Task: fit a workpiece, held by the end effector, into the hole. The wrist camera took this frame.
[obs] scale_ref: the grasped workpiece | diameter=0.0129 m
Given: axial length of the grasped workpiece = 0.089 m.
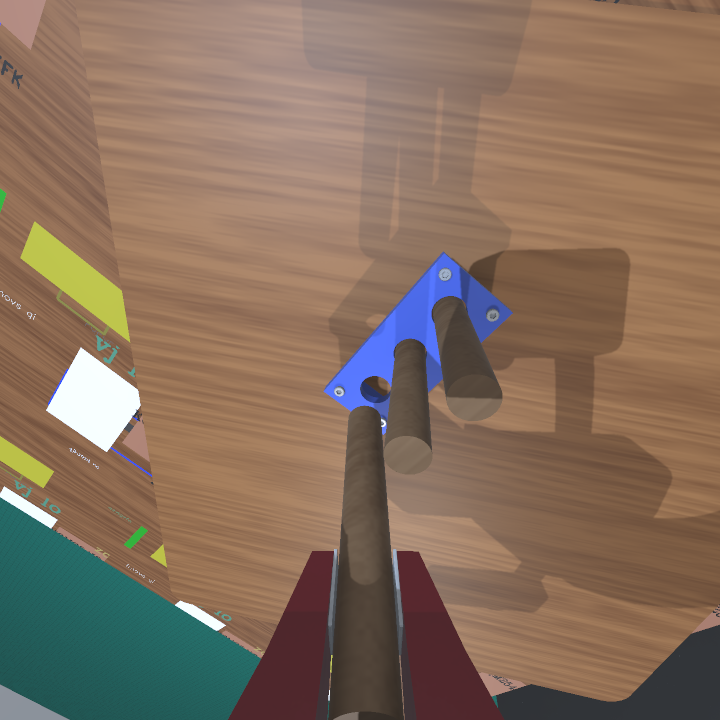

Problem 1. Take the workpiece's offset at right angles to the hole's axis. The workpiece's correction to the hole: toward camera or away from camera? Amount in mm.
Away from camera, 0.9 mm.
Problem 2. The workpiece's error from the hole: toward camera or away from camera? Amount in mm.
Toward camera, 0.9 mm.
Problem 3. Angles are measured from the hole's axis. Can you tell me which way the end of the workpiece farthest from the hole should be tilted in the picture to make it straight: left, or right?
Left
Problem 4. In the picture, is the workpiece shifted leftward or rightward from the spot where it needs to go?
It's shifted leftward.
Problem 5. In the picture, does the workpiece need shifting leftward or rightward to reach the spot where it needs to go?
It needs shifting rightward.
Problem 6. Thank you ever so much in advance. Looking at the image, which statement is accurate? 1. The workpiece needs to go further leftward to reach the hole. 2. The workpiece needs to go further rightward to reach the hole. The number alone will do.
2
